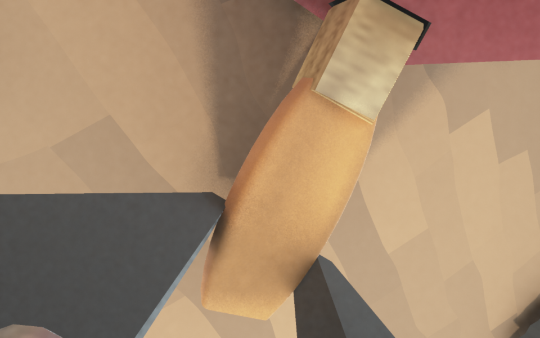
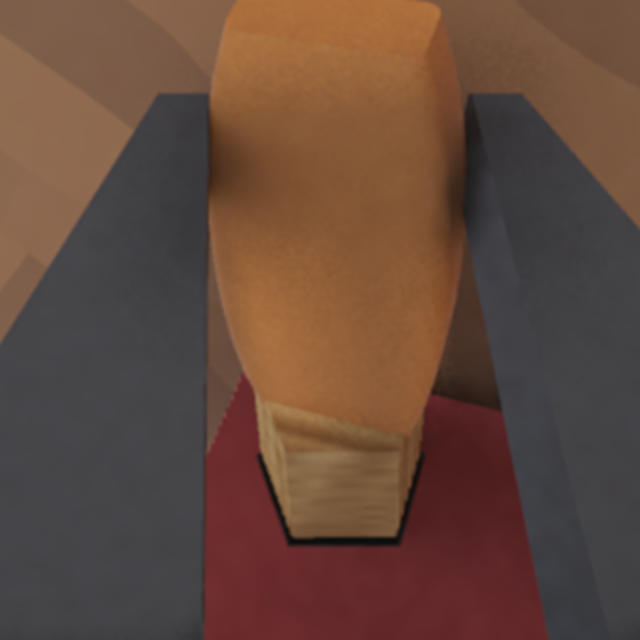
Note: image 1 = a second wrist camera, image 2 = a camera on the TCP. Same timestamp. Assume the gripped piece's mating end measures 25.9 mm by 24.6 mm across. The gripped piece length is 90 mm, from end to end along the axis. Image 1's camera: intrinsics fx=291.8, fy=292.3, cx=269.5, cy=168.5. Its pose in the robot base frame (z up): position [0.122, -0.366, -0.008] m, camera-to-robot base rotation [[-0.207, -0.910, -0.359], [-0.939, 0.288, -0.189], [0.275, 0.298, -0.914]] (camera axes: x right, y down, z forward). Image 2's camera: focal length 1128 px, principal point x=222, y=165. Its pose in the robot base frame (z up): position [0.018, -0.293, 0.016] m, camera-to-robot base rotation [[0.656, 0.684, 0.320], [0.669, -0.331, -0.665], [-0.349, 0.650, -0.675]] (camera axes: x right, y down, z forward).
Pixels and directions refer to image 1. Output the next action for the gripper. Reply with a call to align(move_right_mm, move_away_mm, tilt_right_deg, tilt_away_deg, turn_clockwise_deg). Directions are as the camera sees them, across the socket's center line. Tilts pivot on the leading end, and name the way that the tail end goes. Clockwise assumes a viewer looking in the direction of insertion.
align(0.1, -0.2, 0, 0, 0)
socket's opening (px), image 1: x=378, y=22
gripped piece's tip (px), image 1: x=377, y=22
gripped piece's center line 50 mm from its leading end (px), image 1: x=292, y=190
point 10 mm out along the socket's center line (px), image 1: x=360, y=58
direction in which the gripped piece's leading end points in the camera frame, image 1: [0.44, -0.89, -0.16]
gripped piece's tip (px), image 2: x=341, y=477
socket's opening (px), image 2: x=341, y=479
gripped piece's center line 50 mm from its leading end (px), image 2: x=337, y=267
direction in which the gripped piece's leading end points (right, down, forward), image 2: [0.08, 0.74, 0.67]
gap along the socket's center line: 0.2 mm
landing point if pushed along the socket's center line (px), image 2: x=341, y=478
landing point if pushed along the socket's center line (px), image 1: x=378, y=22
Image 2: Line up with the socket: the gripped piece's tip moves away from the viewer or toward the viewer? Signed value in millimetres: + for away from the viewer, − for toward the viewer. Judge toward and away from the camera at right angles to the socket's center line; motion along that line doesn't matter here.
-0.2
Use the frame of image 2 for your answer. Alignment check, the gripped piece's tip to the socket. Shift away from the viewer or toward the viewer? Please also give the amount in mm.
toward, 0.2 mm
